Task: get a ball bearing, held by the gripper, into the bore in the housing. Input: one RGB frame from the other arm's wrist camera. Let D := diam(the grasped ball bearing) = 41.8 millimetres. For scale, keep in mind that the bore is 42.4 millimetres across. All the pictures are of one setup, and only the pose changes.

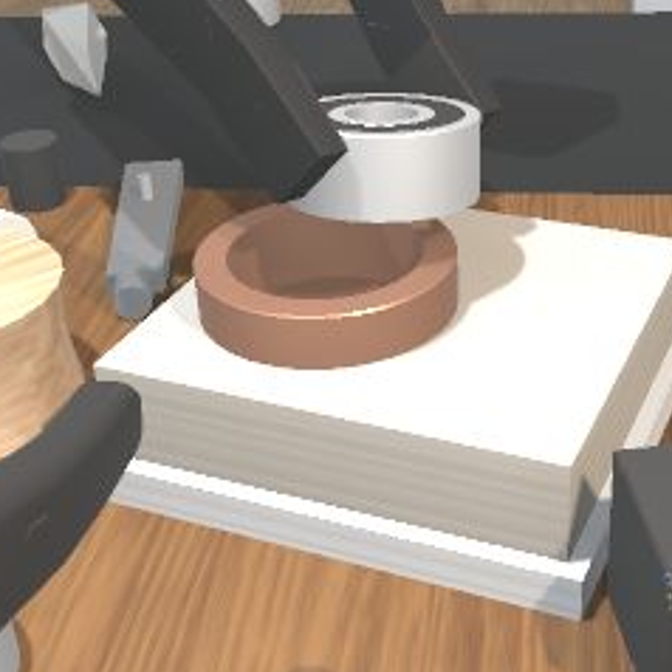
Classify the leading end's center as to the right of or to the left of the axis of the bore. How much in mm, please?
13.0 mm right
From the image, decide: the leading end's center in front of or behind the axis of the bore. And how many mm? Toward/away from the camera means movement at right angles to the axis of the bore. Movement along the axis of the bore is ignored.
9.5 mm behind
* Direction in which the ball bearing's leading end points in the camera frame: [0.00, 0.93, 0.36]

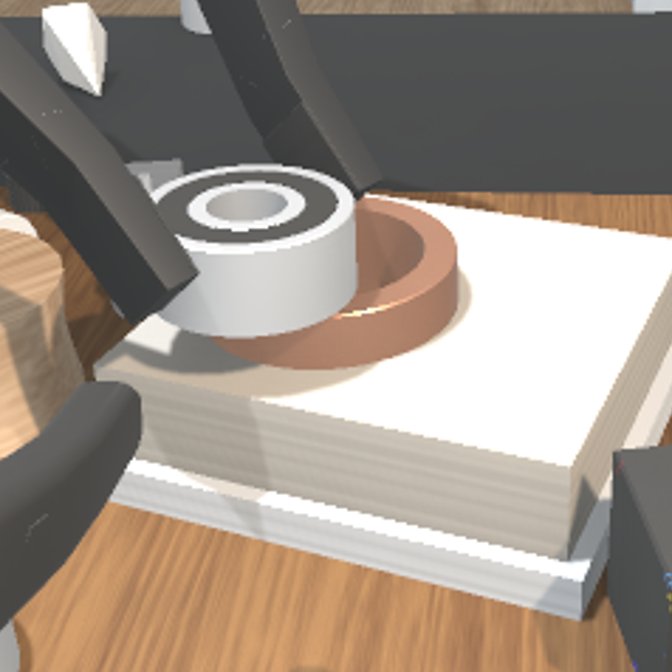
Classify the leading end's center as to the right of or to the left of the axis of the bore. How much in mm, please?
15.5 mm left
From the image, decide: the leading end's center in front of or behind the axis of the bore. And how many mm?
16.3 mm in front
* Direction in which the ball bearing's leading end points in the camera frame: [0.01, 0.88, 0.48]

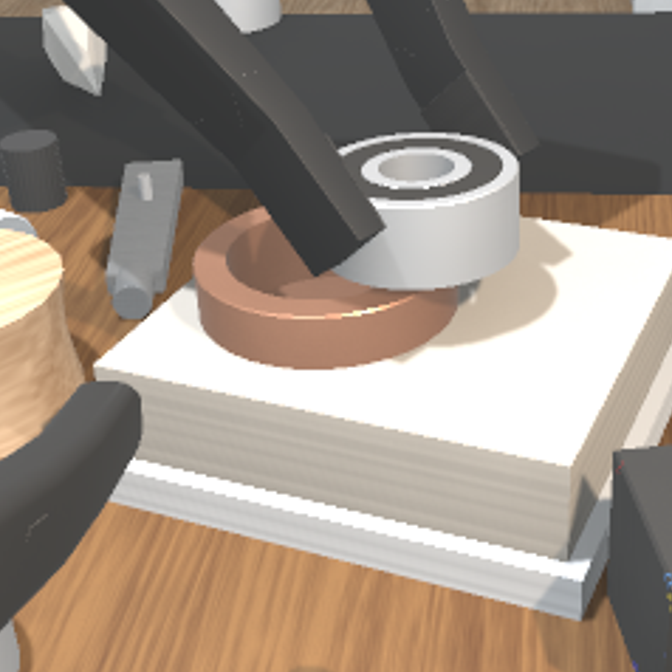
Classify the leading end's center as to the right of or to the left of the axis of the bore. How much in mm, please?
20.1 mm right
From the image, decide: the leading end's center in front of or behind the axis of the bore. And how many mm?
2.4 mm in front
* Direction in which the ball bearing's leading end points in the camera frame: [0.05, 0.89, 0.46]

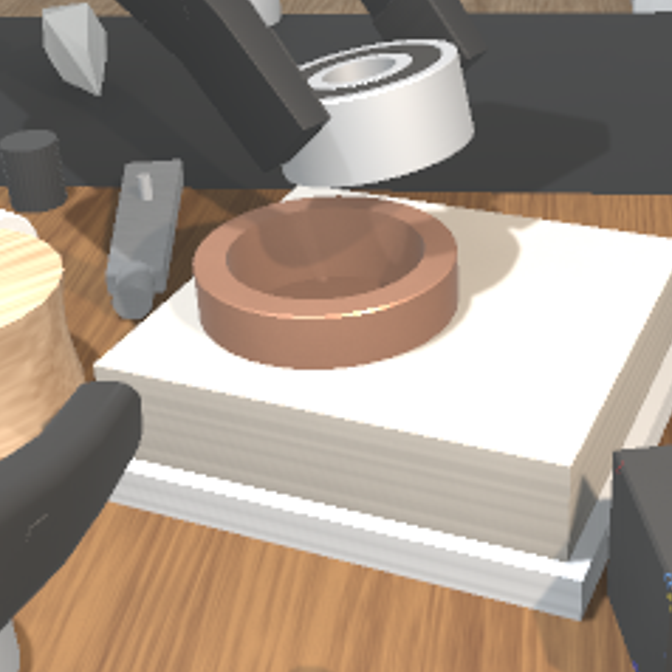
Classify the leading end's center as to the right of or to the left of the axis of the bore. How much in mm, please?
12.6 mm right
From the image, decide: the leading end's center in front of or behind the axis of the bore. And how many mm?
12.4 mm behind
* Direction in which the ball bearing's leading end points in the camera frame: [0.21, 0.89, 0.41]

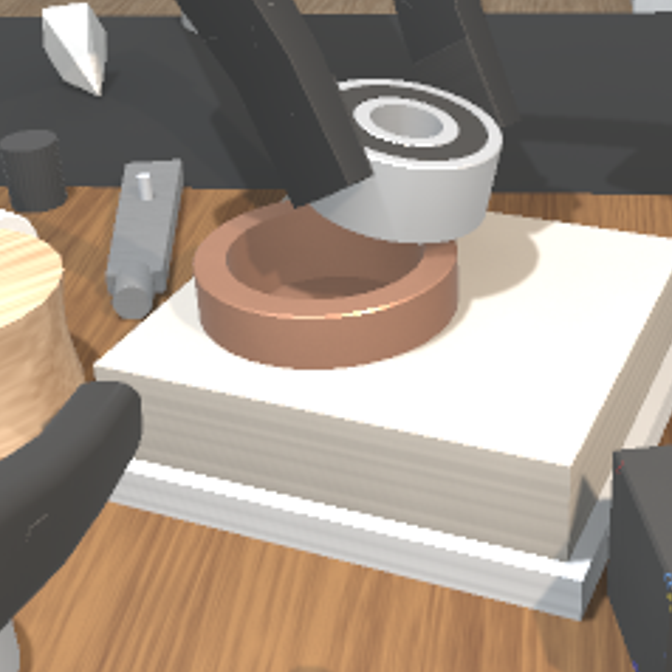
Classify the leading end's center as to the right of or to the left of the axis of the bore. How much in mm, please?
15.3 mm right
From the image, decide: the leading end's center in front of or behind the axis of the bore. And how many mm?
14.6 mm behind
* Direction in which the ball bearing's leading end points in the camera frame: [-0.17, 0.82, 0.54]

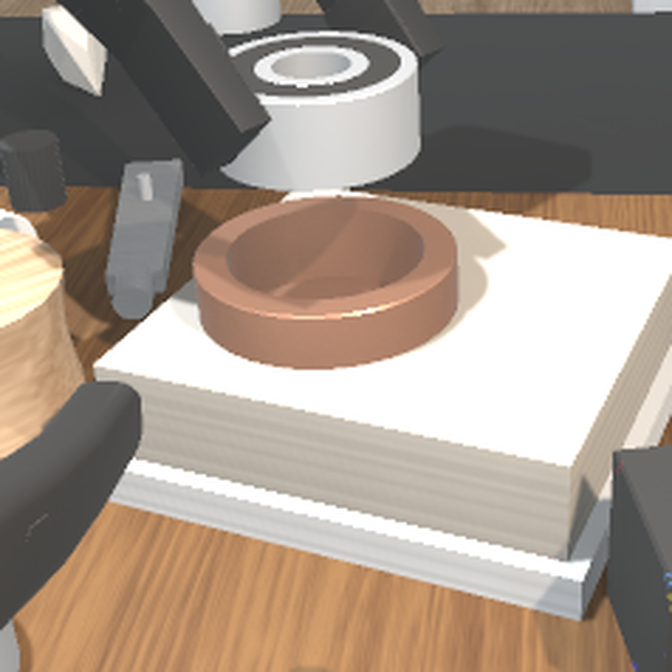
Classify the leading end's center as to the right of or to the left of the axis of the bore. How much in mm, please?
0.0 mm
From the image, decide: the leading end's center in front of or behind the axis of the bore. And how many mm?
0.0 mm
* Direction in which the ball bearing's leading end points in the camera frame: [0.03, 0.86, 0.50]

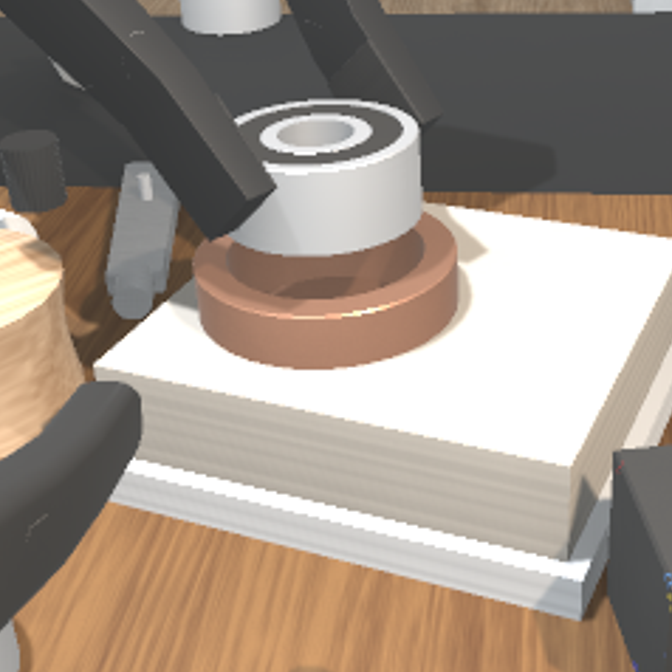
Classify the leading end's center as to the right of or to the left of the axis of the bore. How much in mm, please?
0.0 mm
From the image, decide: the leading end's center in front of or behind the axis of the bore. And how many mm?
0.0 mm
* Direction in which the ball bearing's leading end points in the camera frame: [0.05, 0.88, 0.47]

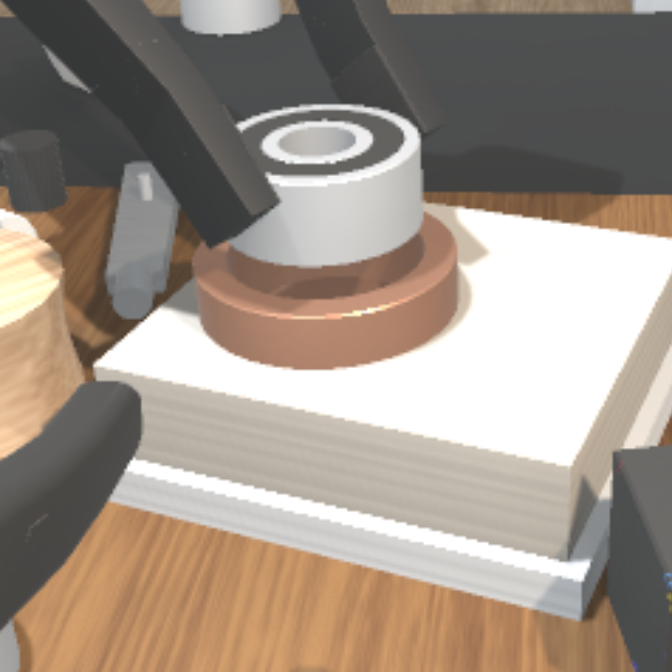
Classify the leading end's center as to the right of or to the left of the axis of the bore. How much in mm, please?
0.1 mm right
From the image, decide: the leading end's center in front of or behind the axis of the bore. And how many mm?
0.1 mm in front
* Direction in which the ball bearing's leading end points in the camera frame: [0.04, 0.87, 0.50]
